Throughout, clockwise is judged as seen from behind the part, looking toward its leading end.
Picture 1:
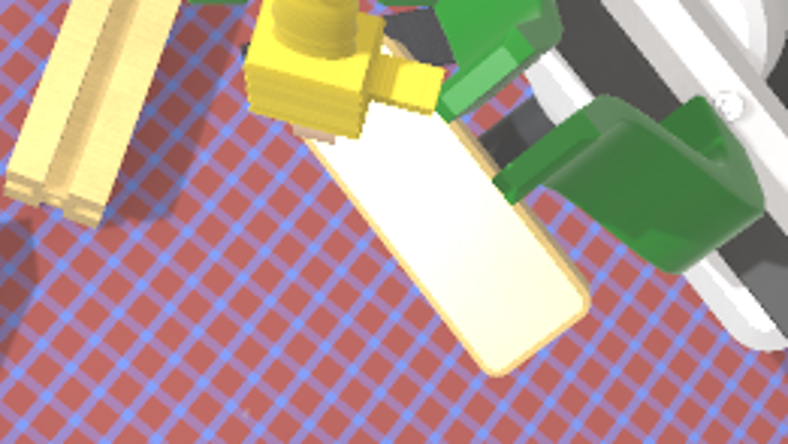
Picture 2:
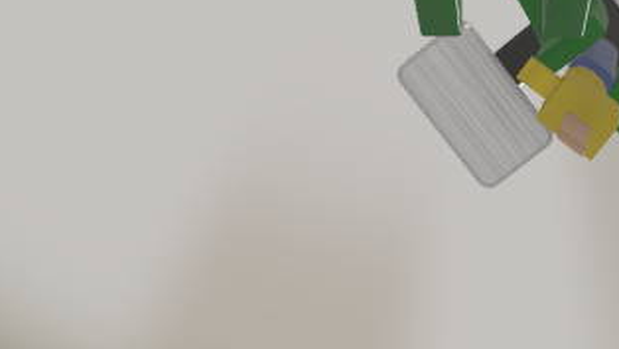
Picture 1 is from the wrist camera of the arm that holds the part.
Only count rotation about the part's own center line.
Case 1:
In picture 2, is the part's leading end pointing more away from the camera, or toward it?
Toward

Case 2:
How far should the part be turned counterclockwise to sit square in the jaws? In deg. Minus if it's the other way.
15.2
